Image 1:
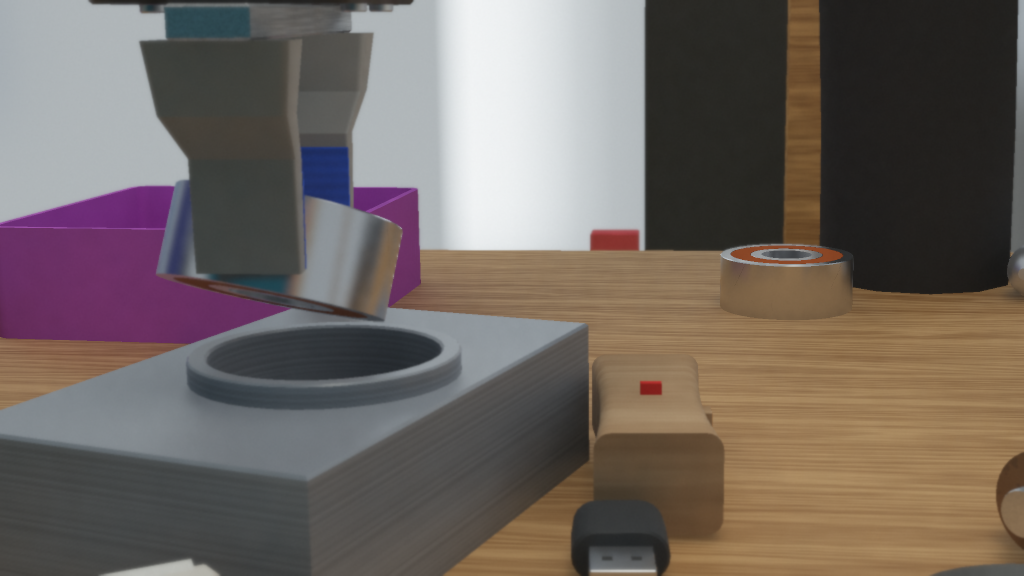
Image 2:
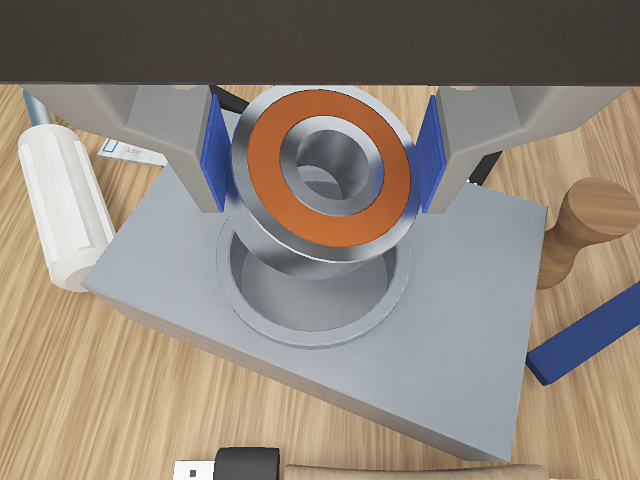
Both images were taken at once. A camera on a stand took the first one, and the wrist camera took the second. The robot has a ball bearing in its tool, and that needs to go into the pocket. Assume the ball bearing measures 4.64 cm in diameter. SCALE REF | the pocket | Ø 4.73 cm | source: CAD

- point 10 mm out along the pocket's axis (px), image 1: [323, 302]
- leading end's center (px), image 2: [311, 195]
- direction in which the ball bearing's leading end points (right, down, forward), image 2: [-0.29, 0.28, 0.92]
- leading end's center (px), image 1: [271, 298]
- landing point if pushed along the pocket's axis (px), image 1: [274, 350]
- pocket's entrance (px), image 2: [313, 247]
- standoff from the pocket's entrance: 11 mm
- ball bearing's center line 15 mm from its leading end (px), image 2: [328, 171]
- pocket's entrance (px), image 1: [325, 350]
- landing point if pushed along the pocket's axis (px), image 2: [312, 216]
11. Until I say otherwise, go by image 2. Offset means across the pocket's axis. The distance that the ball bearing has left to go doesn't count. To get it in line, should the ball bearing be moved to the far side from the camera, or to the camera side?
To the camera side, 10 mm.
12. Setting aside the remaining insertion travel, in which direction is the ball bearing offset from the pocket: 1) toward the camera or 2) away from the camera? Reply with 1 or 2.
2
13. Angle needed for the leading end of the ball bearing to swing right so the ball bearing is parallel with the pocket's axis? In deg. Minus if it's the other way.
16.4
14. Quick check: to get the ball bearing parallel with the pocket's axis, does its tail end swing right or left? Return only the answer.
left
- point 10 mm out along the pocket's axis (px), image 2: [312, 230]
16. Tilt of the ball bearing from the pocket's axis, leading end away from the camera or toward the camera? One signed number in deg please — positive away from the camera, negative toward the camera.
12.1
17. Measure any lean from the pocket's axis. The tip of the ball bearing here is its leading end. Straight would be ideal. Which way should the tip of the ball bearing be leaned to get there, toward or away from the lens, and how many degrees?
Toward the lens, 12.1°
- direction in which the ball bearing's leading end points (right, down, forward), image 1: [-0.19, 0.98, -0.10]
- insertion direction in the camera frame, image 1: [0.02, 0.98, 0.19]
